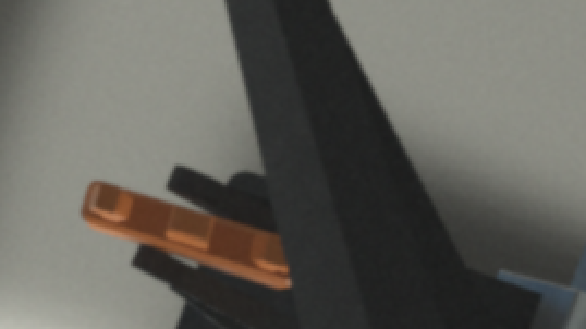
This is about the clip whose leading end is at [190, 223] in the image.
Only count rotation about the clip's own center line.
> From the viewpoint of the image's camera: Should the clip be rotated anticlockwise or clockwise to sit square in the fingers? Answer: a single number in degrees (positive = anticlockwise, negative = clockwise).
-9

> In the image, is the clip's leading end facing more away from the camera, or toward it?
Toward
